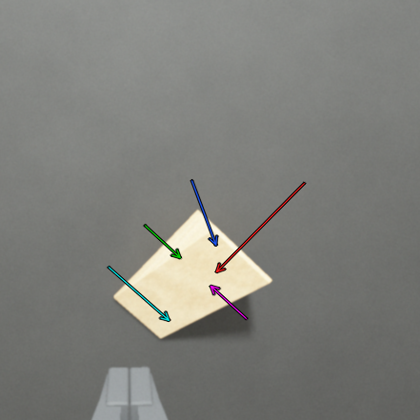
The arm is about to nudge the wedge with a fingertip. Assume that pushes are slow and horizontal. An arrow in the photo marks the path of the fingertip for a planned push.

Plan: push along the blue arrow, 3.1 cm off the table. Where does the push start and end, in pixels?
From [191, 180] to [215, 244]

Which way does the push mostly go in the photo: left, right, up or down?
down

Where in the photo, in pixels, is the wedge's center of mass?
[195, 270]

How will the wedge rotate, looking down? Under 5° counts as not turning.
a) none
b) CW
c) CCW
b
